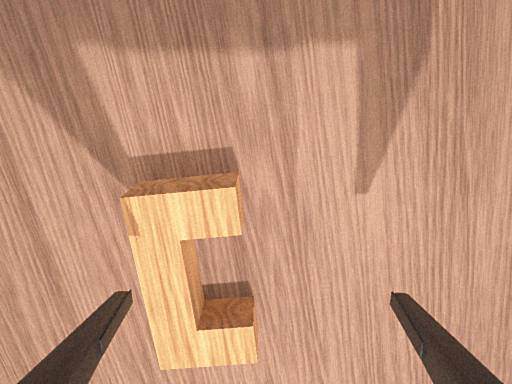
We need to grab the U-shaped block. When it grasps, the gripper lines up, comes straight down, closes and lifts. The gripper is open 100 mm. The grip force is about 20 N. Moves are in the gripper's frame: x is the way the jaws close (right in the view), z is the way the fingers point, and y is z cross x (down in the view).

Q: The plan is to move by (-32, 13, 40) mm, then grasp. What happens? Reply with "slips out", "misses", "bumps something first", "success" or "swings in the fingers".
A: success
